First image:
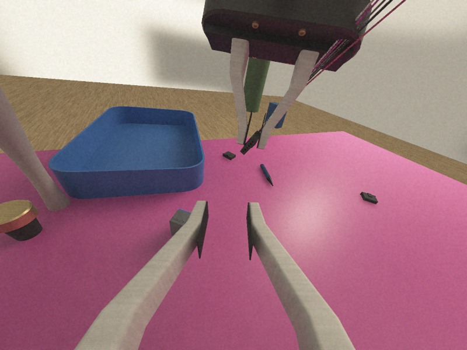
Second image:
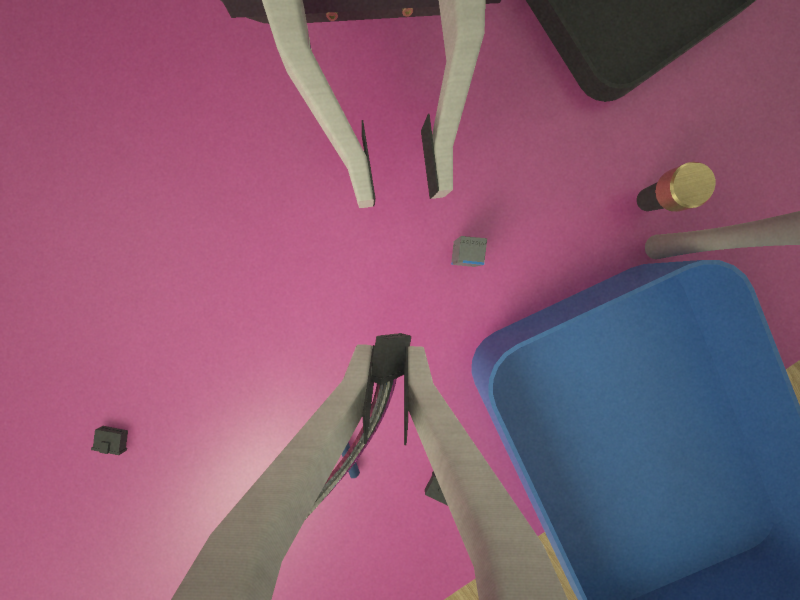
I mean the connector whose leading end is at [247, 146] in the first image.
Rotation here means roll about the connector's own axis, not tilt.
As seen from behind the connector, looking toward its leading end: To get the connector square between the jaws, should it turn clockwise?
yes

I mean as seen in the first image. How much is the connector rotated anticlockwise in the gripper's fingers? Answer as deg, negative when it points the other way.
-28

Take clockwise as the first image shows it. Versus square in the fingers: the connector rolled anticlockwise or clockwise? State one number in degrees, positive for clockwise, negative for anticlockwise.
+28
